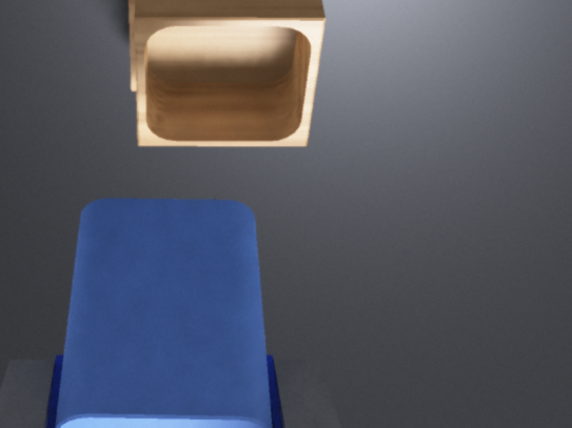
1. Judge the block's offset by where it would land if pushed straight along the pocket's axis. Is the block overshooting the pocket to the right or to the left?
left
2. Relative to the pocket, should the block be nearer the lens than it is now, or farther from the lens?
Nearer
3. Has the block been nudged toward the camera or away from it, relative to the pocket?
Away from it
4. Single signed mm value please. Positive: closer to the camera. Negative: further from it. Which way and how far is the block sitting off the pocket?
-5.8
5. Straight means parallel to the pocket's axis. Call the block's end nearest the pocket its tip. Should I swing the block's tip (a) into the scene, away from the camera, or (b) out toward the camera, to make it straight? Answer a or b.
b
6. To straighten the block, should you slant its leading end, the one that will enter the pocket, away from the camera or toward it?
toward
